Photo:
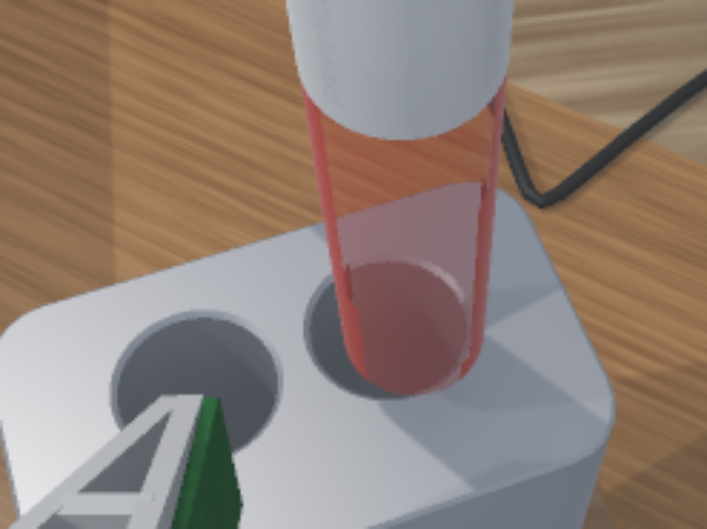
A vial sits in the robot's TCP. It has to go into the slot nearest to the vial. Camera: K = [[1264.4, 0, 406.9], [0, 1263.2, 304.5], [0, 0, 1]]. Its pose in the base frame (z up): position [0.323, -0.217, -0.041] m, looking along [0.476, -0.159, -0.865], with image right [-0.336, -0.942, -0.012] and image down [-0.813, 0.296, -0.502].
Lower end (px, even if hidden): x=413, y=333
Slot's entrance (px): x=387, y=324
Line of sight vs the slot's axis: 29.3°
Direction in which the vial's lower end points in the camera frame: [0.02, 0.42, 0.91]
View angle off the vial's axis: 23.4°
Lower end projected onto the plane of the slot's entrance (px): x=414, y=362
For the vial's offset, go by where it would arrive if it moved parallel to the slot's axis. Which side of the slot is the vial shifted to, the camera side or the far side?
The camera side, 4.9 mm.
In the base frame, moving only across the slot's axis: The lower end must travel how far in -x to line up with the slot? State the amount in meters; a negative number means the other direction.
-0.0055
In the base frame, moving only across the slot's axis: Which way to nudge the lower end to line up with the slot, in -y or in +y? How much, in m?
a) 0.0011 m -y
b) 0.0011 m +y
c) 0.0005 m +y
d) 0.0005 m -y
b
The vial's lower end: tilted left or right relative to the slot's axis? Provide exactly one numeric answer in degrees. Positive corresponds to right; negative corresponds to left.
0.7
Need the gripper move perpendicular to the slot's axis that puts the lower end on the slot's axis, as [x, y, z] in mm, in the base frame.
[5.5, 1.1, 0.0]
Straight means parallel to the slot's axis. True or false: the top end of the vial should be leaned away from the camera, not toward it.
True
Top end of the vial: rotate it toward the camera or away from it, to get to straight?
Away
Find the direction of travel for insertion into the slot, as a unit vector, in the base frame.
[0.00, 0.00, -1.00]
